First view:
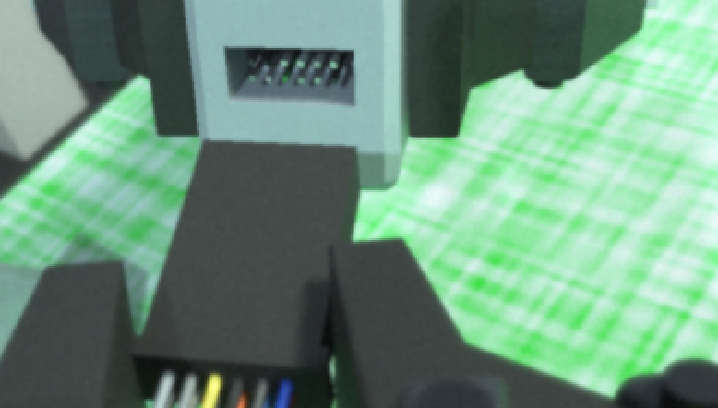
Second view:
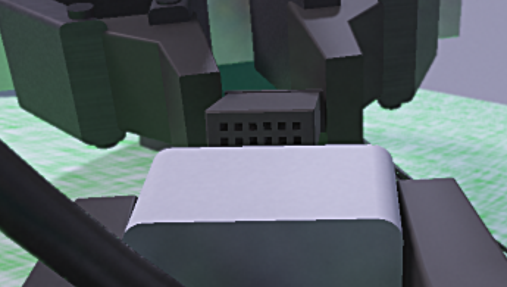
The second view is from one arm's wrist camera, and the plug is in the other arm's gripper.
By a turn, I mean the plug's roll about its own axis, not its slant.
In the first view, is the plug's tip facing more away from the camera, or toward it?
Away
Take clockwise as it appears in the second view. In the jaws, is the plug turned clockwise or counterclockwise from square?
Clockwise
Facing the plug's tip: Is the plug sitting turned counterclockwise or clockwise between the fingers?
Clockwise
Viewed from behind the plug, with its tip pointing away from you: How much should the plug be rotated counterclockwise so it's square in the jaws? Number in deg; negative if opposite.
-5
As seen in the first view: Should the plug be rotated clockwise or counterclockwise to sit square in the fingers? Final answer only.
Clockwise
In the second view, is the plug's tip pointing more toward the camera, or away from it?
Toward
